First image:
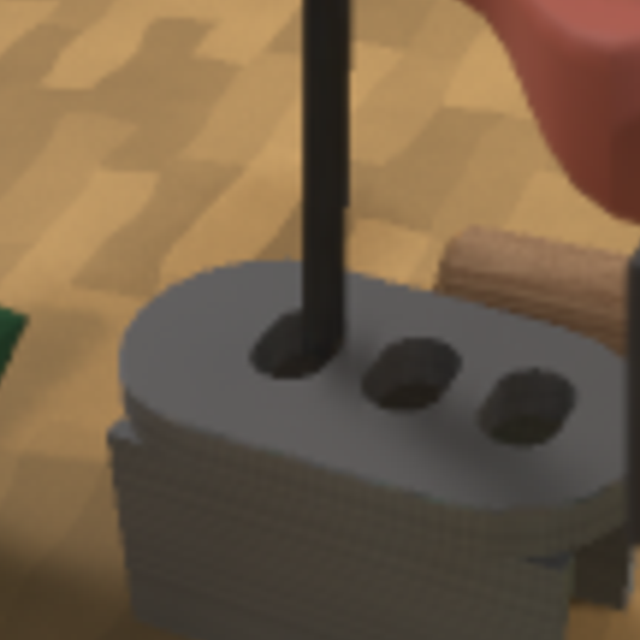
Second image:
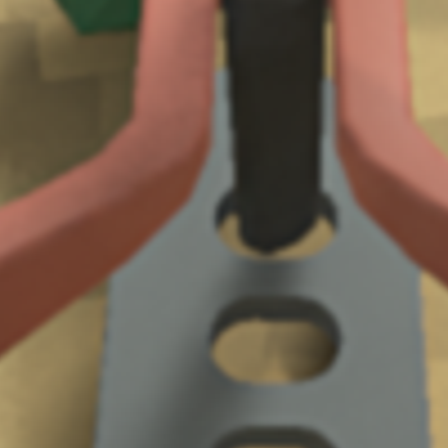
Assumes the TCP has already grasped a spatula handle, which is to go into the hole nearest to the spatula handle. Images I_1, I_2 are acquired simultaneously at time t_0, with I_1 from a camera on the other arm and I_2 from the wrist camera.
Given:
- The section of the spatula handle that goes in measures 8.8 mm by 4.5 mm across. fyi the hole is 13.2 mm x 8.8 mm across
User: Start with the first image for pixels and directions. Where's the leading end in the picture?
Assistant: [324, 342]
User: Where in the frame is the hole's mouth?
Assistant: [300, 343]
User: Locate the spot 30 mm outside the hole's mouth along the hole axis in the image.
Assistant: [291, 99]
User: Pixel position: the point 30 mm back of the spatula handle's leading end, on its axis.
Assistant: [326, 102]
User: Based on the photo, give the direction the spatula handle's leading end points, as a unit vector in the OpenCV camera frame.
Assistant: [-0.06, 0.62, 0.79]
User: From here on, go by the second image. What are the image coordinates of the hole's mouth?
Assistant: [276, 218]
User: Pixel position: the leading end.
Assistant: [279, 239]
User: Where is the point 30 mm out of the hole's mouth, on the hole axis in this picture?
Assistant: [278, 59]
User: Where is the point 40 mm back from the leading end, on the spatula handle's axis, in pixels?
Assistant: [275, 31]
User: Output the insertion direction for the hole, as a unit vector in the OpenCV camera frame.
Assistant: [0.00, 0.64, 0.77]
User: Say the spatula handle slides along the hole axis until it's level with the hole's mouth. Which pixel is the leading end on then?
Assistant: [279, 241]
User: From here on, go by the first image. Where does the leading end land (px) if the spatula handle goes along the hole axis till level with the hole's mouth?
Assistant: [324, 347]
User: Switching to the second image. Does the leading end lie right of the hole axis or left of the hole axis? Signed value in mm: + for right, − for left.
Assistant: 0
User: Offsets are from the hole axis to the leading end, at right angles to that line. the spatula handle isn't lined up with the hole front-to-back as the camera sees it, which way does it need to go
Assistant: back, away from the camera
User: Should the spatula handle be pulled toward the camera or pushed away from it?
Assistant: pushed
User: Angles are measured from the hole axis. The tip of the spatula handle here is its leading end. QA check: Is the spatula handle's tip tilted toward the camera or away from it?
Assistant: The tip is tilted 2° away from the camera.
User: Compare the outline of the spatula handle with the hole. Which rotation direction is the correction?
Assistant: Clockwise
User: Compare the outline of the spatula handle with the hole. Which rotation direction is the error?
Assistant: Counterclockwise
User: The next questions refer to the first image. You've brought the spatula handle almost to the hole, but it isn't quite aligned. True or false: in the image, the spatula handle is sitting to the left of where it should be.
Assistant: False
